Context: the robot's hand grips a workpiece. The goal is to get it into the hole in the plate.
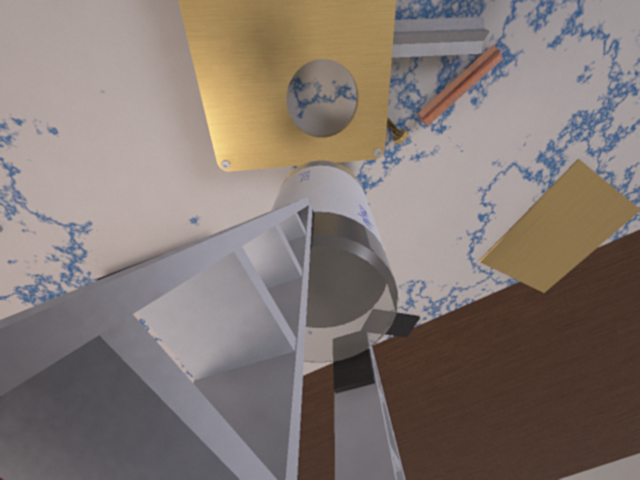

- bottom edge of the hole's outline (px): (323, 137)
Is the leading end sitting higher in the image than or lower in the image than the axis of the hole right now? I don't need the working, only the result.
lower
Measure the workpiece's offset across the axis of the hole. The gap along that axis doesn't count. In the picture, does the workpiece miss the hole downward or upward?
It misses downward in the picture.
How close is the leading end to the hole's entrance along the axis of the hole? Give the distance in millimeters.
Hard to tell from nearly end-on: probably 73 to 95 mm. A side view would help.
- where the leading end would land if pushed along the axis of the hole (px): (307, 150)
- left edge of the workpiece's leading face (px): (283, 203)
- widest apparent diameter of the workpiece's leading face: 77 px
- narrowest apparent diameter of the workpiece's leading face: 72 px
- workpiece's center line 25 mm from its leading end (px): (321, 223)
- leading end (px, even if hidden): (321, 202)
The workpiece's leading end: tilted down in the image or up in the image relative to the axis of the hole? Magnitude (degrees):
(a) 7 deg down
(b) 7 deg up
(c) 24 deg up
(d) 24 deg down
a
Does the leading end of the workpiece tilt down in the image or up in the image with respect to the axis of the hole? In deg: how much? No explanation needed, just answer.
7 deg down
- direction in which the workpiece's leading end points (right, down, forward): [0.00, -0.45, 0.89]
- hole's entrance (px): (322, 100)
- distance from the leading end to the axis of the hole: 33.6 mm
